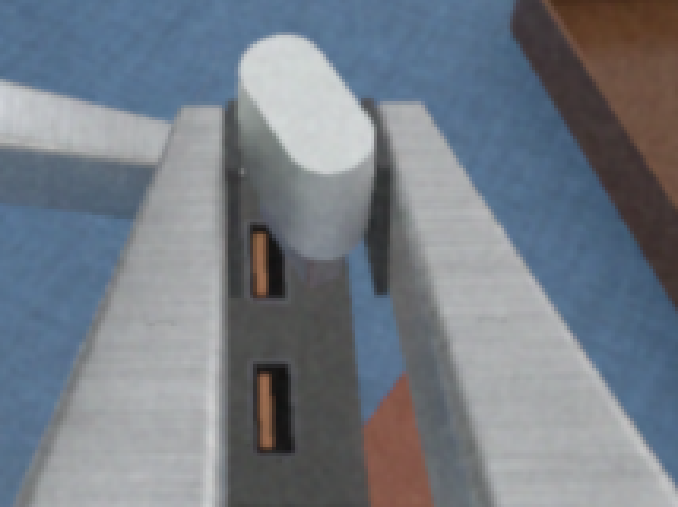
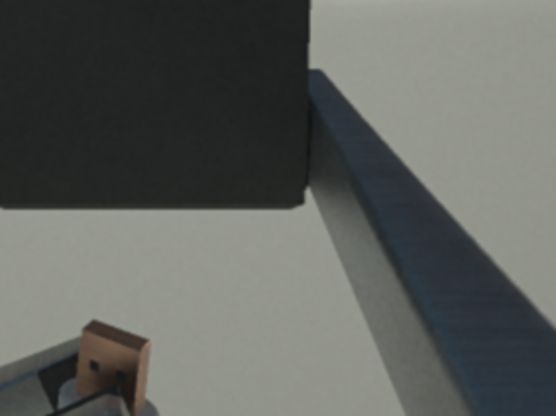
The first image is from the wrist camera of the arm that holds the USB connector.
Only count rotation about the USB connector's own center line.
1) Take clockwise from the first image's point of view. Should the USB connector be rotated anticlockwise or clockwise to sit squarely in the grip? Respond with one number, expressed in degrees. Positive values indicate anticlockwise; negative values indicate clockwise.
-28

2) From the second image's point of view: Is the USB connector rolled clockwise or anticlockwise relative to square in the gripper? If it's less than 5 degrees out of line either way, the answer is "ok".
clockwise

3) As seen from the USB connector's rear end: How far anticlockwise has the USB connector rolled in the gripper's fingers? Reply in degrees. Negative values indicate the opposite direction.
28

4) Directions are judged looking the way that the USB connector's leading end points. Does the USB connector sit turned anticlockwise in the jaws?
yes
